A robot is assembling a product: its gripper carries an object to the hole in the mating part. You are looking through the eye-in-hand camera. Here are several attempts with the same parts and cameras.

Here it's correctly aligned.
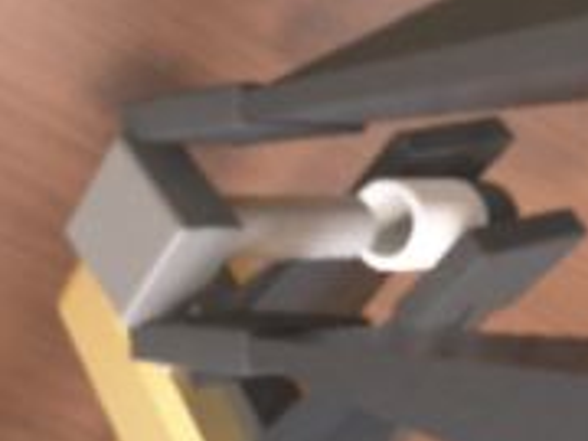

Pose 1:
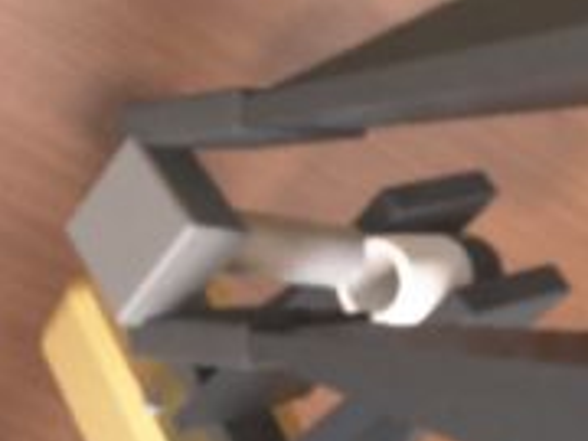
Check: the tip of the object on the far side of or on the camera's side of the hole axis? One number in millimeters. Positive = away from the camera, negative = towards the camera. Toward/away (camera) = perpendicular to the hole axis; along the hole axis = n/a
-0.6
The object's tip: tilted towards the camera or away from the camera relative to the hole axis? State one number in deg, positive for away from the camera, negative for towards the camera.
2
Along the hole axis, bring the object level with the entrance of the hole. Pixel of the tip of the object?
[372, 254]

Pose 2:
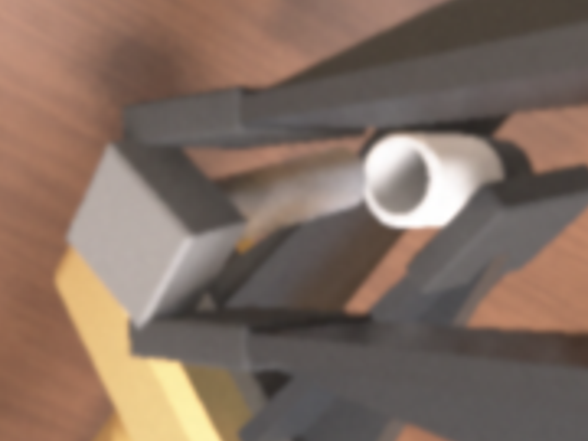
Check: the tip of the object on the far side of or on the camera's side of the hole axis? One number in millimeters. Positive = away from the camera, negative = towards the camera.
4.9
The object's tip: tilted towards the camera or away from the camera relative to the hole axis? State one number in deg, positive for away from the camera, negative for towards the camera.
1
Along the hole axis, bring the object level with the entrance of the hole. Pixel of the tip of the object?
[369, 176]

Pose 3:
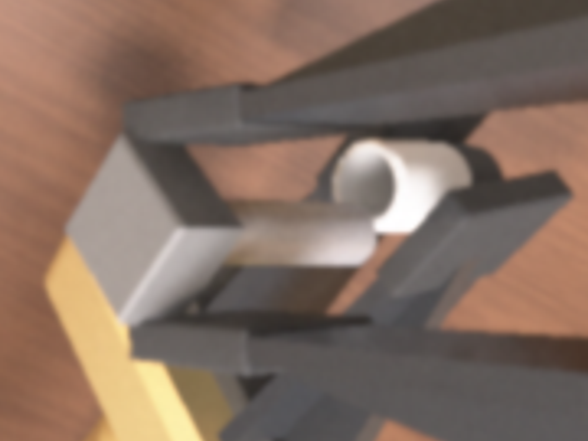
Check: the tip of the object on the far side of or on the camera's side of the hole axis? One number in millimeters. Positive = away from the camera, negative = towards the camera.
-0.3
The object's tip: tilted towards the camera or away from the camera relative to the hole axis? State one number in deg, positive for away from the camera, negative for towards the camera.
0
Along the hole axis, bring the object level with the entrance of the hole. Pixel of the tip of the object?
[369, 233]

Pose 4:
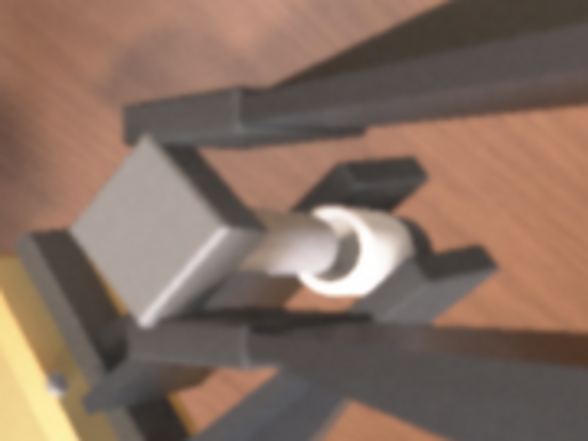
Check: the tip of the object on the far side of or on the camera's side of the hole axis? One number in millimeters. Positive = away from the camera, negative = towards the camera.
0.2
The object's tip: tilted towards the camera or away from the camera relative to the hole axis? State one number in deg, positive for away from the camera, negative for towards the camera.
0
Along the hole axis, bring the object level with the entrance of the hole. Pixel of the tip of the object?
[328, 246]

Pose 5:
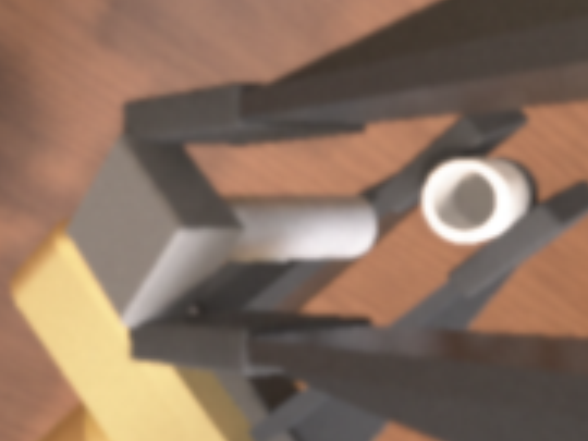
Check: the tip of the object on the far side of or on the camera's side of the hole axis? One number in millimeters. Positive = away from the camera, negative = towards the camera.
6.9
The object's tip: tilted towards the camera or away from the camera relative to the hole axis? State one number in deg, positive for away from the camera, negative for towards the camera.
-20
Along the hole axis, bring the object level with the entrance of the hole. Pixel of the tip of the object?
[419, 212]

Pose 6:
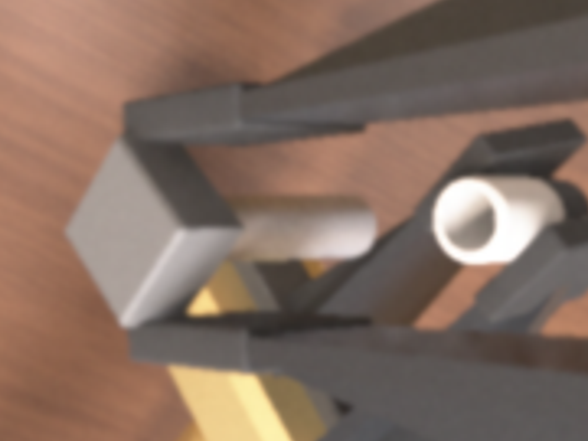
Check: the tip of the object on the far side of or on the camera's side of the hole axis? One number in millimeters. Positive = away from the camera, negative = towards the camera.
-1.8
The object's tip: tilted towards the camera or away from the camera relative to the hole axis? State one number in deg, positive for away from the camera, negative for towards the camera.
1
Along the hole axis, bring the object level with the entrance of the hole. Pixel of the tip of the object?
[479, 220]

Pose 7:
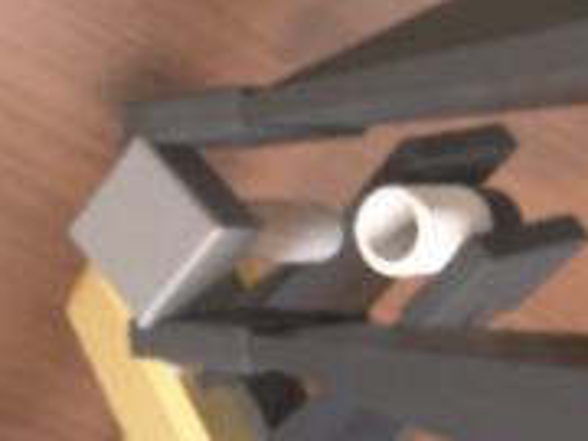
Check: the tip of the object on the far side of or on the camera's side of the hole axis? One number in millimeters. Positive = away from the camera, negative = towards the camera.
4.5
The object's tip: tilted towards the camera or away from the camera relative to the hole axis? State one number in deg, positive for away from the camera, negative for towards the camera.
12
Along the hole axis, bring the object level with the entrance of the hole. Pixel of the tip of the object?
[365, 228]
